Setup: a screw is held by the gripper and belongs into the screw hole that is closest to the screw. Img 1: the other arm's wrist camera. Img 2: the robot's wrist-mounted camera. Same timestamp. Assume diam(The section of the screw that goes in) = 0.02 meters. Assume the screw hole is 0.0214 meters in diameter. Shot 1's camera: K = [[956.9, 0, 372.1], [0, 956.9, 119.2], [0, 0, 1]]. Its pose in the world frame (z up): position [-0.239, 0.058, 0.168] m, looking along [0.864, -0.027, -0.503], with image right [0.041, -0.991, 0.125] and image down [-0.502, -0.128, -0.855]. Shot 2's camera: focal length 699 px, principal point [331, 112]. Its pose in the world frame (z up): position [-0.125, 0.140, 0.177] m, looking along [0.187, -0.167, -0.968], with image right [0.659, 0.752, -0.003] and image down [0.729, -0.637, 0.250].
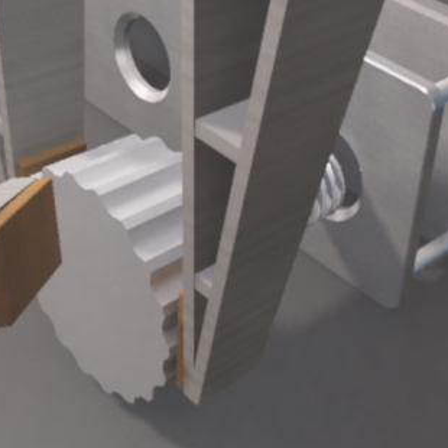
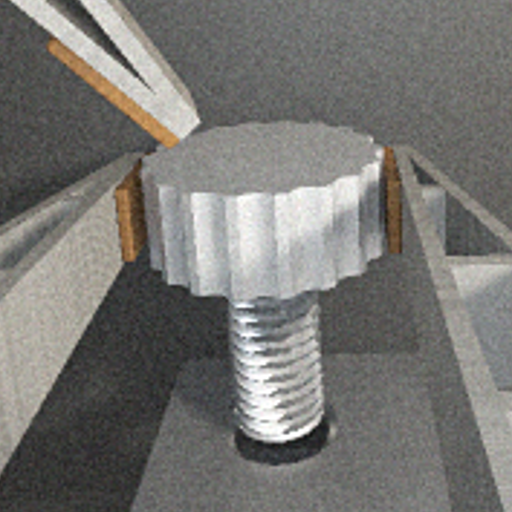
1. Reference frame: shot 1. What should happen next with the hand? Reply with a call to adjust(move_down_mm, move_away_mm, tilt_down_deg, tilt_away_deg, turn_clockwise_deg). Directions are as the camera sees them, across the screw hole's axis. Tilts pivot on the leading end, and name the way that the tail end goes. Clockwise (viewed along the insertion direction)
adjust(-0.2, 0.2, 0, 0, 0)
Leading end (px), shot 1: [315, 175]
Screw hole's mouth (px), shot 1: [323, 170]
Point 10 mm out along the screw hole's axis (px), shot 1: [292, 185]
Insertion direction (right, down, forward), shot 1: [0.66, -0.31, 0.69]
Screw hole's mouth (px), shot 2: [281, 423]
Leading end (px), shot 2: [279, 413]
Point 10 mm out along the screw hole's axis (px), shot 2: [279, 384]
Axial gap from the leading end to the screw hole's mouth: 2.8 mm
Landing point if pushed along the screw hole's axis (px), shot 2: [280, 423]
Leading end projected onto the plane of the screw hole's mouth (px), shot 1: [323, 171]
